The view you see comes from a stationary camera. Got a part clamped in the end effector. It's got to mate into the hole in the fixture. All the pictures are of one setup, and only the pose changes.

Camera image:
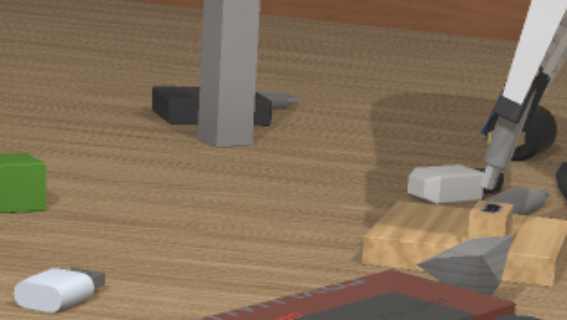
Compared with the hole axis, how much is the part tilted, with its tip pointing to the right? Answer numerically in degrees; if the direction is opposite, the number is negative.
-15
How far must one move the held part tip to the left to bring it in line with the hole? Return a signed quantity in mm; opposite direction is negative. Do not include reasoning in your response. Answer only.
-2.6
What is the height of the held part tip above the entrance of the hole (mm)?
8.4 mm

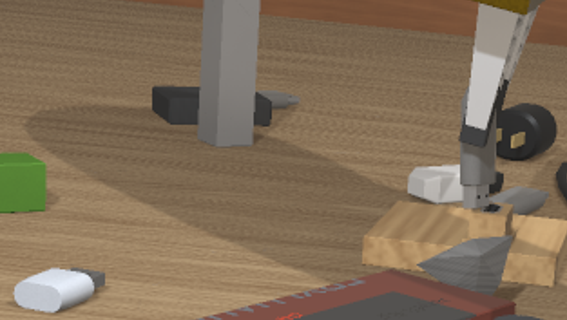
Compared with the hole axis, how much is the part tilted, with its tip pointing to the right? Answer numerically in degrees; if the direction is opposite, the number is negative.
4
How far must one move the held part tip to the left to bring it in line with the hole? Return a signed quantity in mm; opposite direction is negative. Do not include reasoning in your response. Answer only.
-5.7
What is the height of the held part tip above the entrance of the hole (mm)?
0.5 mm

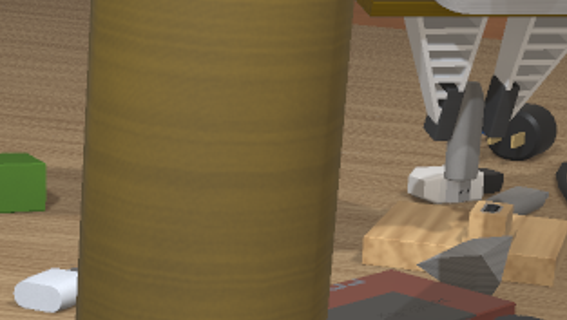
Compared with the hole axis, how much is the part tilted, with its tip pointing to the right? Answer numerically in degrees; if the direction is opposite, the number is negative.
0
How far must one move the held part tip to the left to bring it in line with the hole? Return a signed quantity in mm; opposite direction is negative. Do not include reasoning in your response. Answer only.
-13.3
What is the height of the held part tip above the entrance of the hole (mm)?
0.5 mm

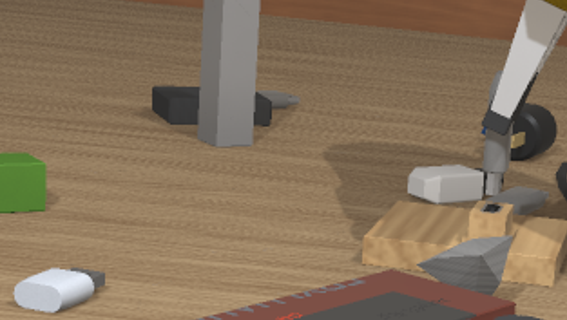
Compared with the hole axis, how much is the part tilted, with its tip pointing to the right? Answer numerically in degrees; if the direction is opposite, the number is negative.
0
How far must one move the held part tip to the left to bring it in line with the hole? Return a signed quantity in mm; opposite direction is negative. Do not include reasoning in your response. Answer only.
0.0
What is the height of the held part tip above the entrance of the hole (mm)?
6.5 mm

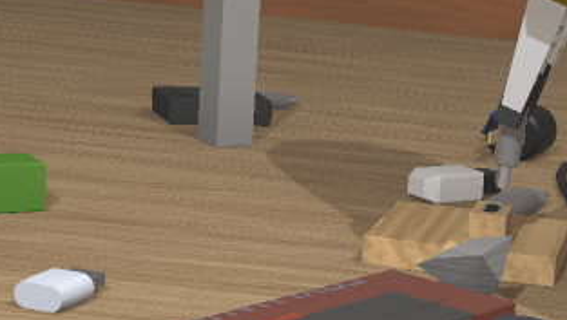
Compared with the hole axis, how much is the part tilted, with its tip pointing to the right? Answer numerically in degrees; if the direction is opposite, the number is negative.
-4
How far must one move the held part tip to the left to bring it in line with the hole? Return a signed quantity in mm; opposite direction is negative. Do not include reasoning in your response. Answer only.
2.9
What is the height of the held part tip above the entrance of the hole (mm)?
8.6 mm

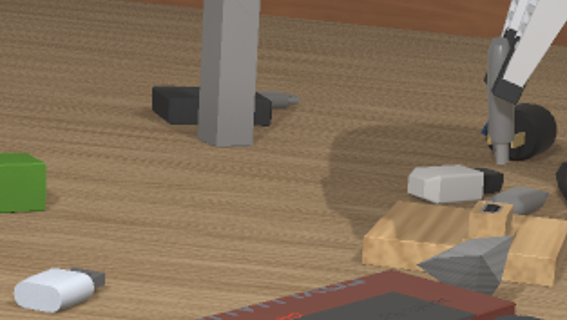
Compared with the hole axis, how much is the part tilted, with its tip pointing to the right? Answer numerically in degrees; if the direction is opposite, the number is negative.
5
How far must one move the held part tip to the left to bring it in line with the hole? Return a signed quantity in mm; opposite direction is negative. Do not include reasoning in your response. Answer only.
1.7
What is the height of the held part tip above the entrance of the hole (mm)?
20.1 mm

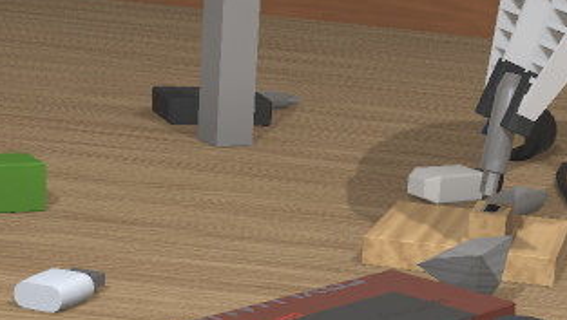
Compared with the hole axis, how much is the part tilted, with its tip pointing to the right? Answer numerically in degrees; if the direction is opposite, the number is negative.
-7
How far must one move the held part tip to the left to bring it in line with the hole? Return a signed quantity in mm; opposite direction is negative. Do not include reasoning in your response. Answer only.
-2.4
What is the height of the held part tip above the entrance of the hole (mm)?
7.9 mm

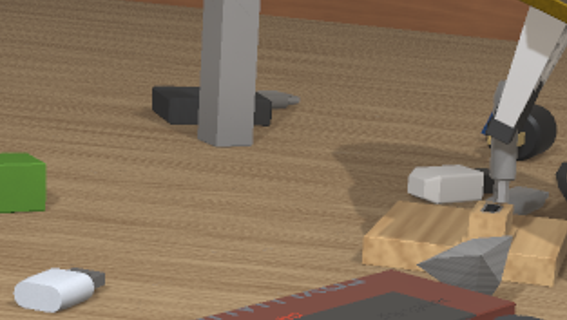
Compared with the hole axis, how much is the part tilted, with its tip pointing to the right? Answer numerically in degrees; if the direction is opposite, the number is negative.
2
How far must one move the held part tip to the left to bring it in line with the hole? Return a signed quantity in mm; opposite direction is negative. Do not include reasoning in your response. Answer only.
3.2
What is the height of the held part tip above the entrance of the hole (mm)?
2.2 mm
